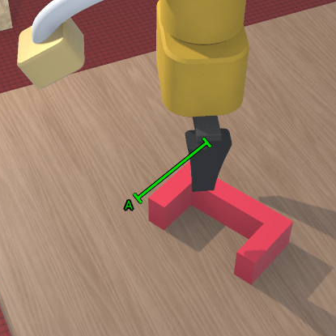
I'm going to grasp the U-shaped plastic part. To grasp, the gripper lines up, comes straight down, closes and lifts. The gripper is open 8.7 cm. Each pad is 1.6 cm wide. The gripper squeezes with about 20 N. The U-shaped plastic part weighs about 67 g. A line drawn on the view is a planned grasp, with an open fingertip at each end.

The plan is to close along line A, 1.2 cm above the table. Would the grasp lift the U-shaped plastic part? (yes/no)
no
